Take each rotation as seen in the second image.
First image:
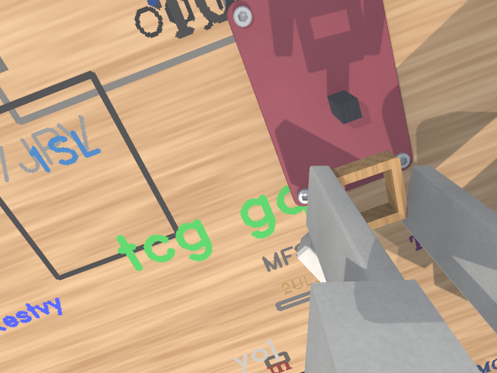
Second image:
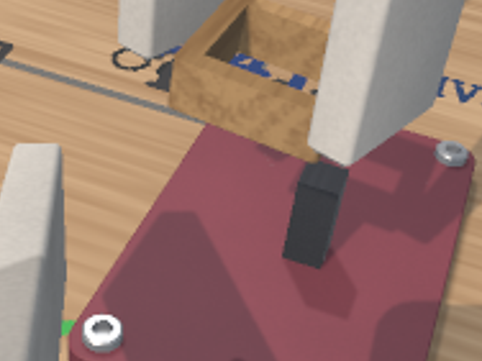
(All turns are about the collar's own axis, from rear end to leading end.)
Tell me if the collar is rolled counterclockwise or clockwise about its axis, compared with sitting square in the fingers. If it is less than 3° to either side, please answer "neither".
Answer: Counterclockwise
